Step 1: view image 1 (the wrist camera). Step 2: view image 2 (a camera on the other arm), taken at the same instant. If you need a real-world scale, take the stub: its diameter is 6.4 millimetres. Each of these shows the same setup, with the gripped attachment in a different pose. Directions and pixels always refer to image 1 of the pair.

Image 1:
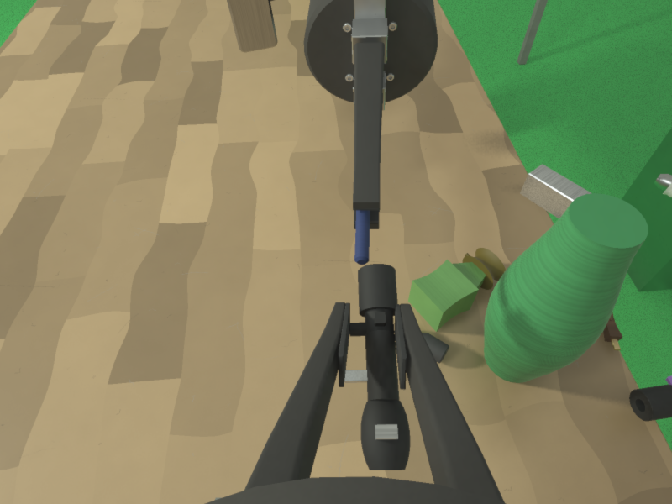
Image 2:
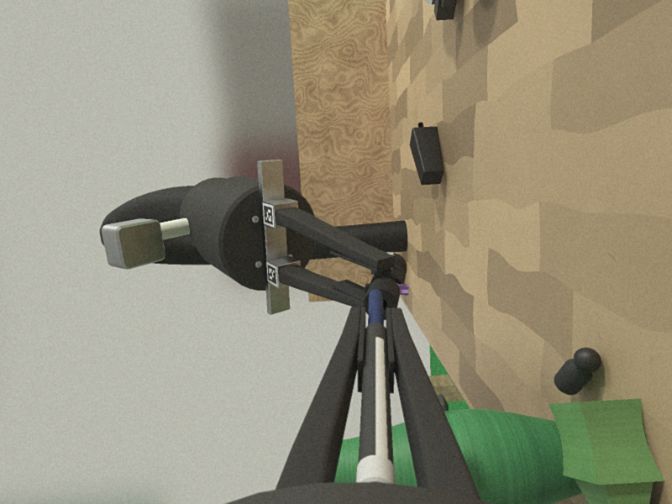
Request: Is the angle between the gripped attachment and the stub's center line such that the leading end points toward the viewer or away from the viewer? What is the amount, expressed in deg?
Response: 7° toward
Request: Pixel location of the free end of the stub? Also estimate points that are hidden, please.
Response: x=361, y=262
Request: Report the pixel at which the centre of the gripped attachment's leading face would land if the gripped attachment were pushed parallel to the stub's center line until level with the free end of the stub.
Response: x=376, y=265
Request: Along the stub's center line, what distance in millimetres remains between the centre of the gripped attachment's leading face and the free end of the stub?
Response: 2.8 mm

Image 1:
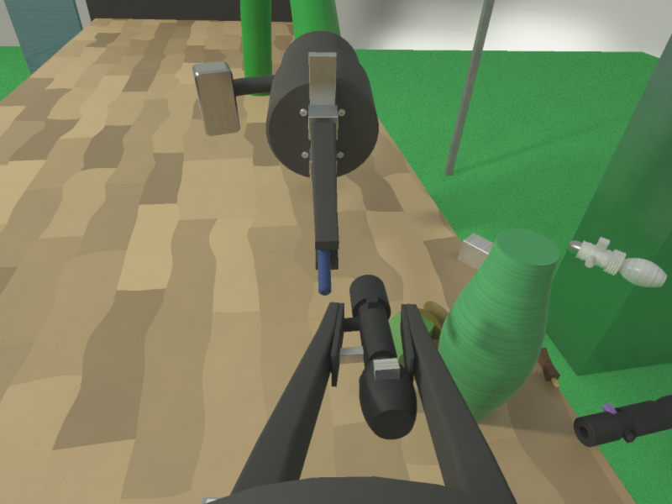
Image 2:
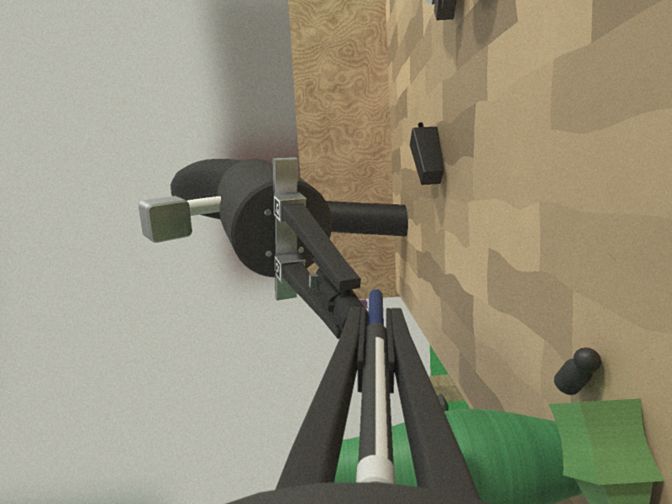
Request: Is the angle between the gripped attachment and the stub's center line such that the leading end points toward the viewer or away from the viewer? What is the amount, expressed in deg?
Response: 18° away
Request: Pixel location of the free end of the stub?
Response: x=324, y=292
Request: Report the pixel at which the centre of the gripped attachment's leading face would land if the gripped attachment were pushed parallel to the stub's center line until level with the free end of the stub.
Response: x=366, y=280
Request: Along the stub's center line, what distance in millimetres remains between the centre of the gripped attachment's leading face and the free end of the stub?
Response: 5.9 mm

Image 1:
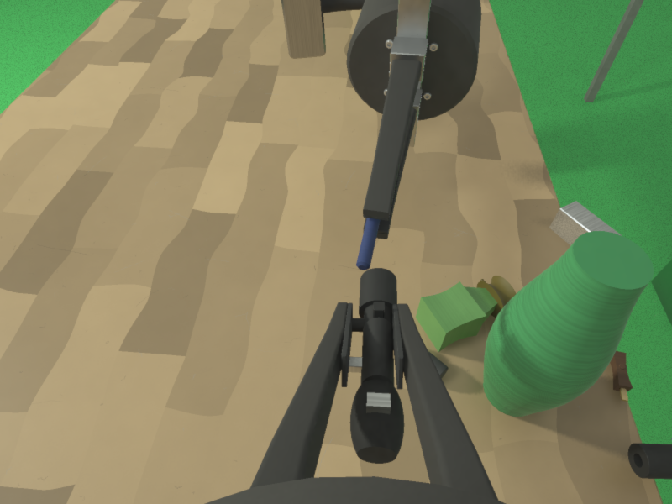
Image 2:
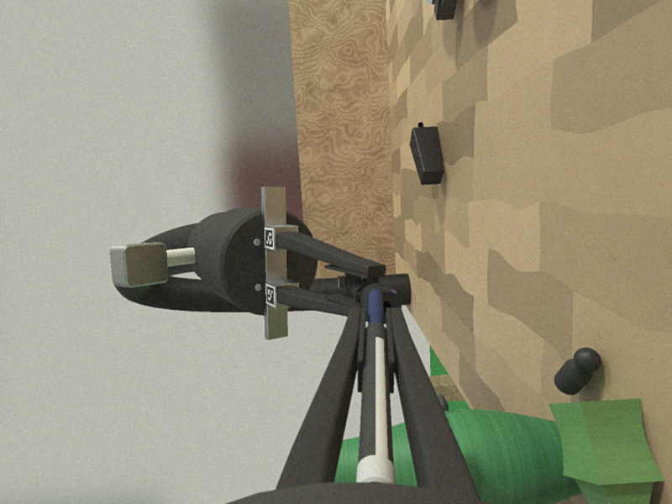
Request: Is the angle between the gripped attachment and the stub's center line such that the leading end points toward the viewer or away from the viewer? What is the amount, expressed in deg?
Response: 14° away
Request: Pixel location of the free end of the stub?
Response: x=362, y=267
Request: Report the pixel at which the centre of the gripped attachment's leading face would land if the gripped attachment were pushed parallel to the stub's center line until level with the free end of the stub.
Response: x=379, y=275
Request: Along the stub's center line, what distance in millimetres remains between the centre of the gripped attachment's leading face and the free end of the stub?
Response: 2.3 mm

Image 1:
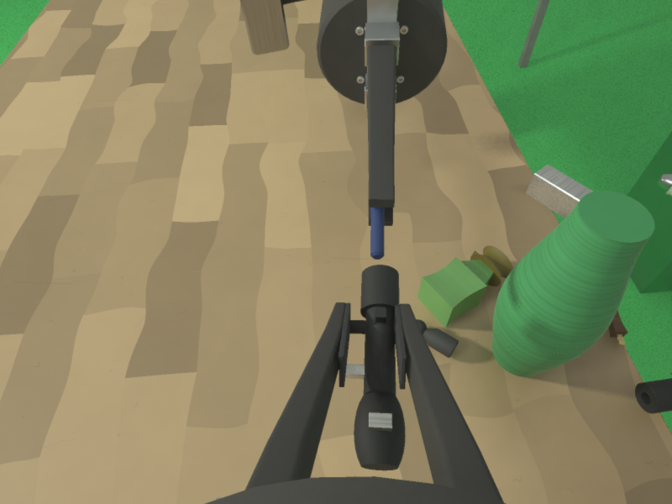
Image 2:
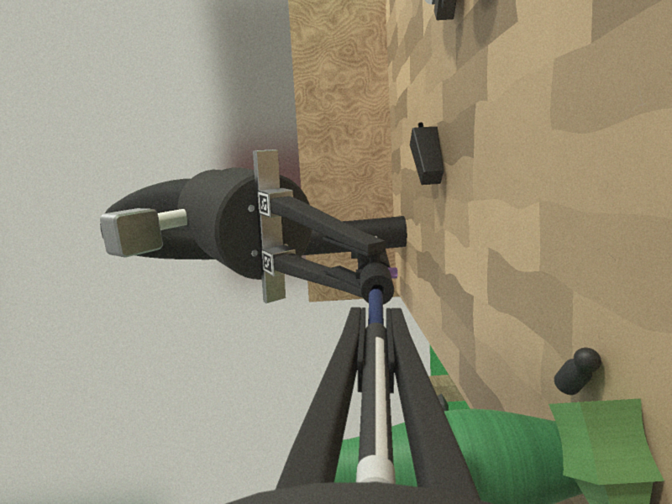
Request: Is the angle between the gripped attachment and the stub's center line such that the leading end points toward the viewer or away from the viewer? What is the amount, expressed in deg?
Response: 3° away
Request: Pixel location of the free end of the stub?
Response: x=377, y=257
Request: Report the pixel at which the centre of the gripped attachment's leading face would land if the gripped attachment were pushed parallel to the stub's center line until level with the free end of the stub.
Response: x=380, y=258
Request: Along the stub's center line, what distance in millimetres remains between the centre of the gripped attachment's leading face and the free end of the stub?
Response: 8.4 mm

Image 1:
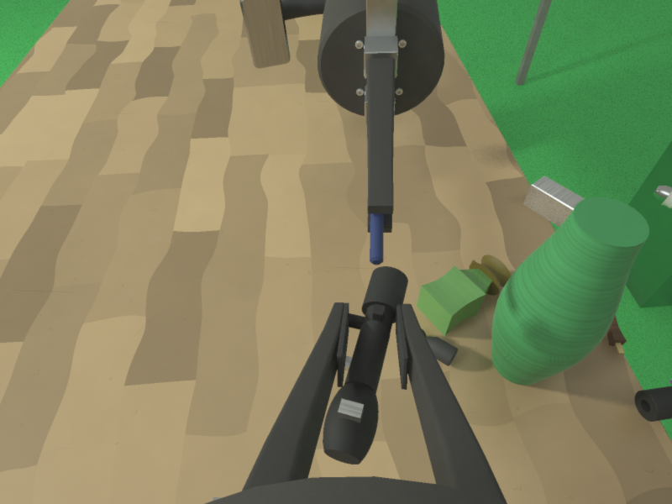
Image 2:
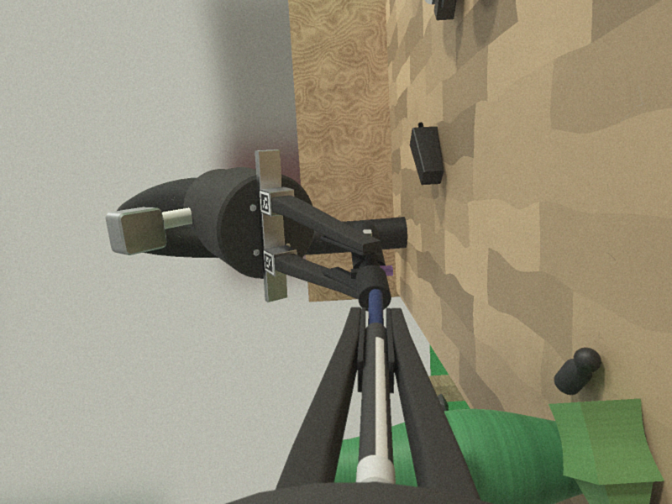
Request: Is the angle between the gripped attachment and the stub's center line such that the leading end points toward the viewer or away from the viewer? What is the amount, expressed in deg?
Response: 7° away
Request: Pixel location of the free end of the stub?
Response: x=376, y=262
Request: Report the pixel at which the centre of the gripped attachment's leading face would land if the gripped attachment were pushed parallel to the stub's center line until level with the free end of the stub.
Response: x=389, y=262
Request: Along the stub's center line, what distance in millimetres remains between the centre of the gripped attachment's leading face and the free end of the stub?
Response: 8.2 mm
